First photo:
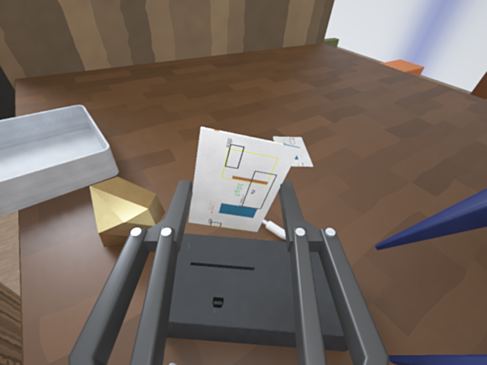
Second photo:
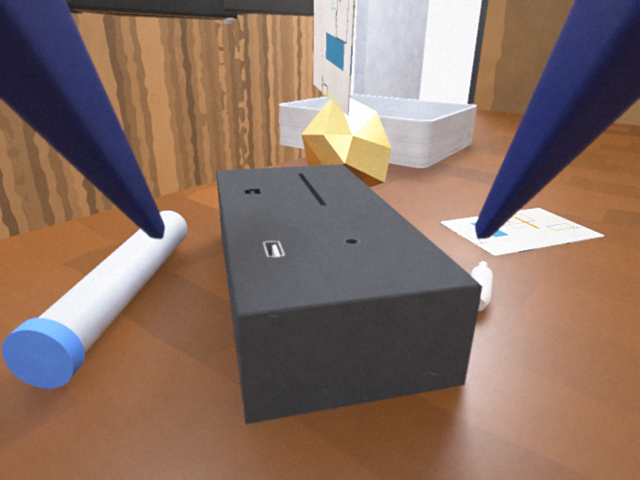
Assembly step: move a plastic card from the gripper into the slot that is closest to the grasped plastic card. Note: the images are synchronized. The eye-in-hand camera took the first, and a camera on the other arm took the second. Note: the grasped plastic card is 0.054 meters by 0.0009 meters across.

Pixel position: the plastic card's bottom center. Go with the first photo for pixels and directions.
[223, 226]
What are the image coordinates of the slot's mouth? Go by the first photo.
[222, 266]
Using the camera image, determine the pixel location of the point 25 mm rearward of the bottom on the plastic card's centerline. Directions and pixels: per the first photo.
[229, 207]
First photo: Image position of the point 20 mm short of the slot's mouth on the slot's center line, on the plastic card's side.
[222, 254]
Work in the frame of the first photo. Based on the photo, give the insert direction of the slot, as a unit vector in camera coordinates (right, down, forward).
[-0.07, 0.73, 0.68]
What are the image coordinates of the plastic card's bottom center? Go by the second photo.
[329, 98]
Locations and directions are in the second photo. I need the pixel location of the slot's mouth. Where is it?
[310, 187]
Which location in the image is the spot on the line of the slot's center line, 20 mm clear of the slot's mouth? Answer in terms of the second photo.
[310, 149]
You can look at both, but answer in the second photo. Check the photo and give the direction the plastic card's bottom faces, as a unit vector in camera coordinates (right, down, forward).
[-0.02, 0.83, 0.56]
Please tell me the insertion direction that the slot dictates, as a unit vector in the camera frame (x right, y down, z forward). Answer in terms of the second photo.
[-0.01, 0.91, 0.41]
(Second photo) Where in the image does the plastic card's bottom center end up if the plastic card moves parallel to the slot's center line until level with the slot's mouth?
[327, 186]
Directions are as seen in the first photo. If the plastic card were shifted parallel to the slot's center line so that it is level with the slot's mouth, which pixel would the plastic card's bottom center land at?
[222, 256]
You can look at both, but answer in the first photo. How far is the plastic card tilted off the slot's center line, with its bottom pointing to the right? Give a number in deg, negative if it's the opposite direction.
-9
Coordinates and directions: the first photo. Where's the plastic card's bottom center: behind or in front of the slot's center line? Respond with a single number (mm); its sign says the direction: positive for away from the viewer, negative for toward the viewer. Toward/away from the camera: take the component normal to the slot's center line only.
10
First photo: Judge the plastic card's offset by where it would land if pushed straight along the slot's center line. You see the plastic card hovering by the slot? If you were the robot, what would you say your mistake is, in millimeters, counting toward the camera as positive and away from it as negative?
-10 mm
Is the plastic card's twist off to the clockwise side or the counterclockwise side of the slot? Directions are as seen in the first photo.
counterclockwise
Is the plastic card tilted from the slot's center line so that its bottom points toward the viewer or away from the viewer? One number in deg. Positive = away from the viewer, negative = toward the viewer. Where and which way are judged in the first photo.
3
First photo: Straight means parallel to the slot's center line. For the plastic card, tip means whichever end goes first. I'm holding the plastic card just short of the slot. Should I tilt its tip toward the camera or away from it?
Toward the camera.
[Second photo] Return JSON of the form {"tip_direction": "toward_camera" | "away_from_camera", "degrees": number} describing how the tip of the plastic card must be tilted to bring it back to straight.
{"tip_direction": "toward_camera", "degrees": 10}
